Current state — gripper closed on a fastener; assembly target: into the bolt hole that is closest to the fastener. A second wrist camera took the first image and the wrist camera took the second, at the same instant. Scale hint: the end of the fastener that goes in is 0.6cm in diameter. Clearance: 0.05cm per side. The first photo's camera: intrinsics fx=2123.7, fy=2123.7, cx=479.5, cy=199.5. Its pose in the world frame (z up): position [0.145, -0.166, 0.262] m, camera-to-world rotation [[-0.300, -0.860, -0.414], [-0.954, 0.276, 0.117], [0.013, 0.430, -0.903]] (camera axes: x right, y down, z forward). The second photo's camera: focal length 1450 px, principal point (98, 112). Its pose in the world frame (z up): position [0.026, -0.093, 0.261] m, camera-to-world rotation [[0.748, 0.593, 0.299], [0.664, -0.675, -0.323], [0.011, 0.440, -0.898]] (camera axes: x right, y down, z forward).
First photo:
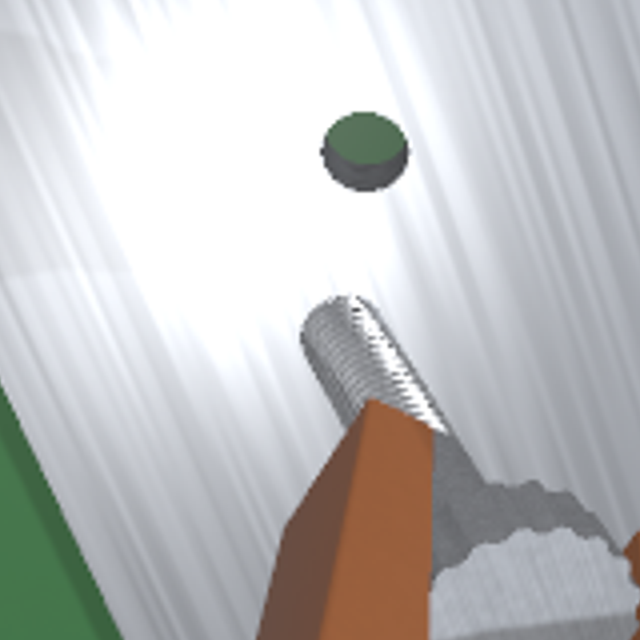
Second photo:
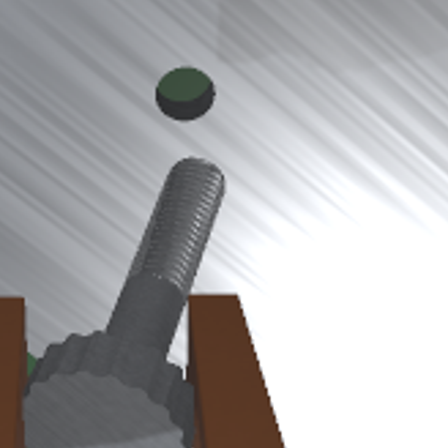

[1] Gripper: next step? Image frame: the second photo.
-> Swing the fastener's back end 17.8° right and 6.1° toward the camera, pivoting on its leading end. Move the fastener 2.4 mm away from the camera. Then slide it straight in.

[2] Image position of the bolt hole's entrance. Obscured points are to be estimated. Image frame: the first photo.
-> (365, 152)

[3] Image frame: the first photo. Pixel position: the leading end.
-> (340, 331)

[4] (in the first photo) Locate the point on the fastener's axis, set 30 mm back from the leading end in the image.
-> (488, 583)

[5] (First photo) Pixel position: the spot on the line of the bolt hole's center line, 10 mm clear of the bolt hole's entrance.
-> (360, 207)

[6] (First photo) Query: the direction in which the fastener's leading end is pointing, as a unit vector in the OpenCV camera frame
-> [-0.33, -0.42, 0.84]

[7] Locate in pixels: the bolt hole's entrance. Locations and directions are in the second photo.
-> (185, 94)

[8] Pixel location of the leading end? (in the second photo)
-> (197, 180)

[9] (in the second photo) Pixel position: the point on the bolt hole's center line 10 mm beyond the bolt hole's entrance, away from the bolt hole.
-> (191, 133)

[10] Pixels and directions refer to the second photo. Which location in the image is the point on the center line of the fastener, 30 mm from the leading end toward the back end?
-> (117, 392)

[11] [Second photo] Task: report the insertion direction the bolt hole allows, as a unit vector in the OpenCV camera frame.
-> [-0.01, -0.44, 0.90]

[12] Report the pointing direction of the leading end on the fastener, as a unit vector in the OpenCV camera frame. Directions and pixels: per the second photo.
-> [0.28, -0.55, 0.79]

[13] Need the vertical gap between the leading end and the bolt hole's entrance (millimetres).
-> 24.9 mm

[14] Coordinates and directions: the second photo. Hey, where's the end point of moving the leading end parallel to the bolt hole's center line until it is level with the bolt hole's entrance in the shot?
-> (182, 75)

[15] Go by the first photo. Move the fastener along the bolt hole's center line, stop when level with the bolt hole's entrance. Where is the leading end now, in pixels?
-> (354, 178)
